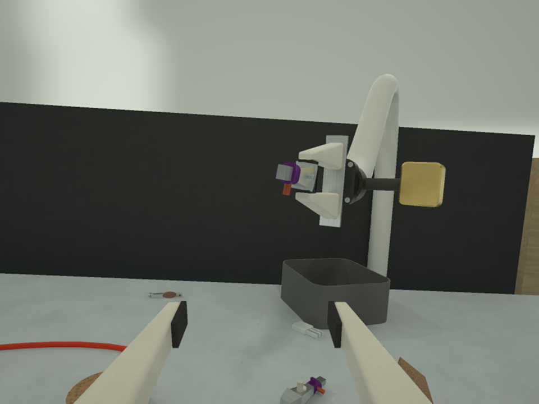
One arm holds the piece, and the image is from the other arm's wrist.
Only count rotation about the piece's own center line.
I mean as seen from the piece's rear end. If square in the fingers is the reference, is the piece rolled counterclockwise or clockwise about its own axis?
Counterclockwise
